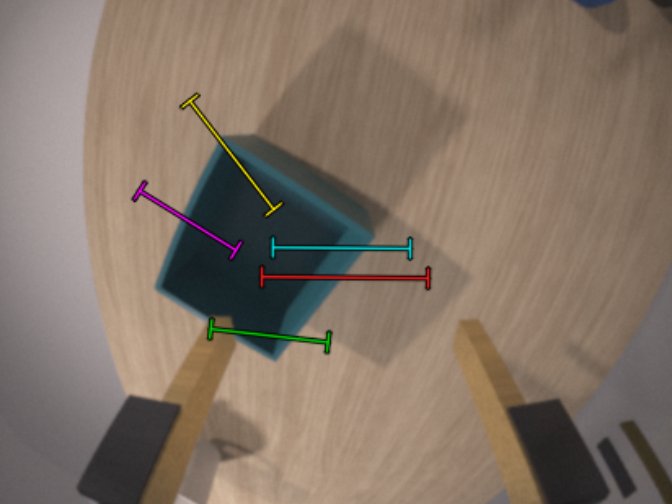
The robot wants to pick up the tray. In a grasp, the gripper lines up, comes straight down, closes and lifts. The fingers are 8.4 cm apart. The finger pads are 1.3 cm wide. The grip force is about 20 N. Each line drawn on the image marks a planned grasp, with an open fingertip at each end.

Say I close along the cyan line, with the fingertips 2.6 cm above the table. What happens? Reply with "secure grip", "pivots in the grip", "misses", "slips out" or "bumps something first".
secure grip
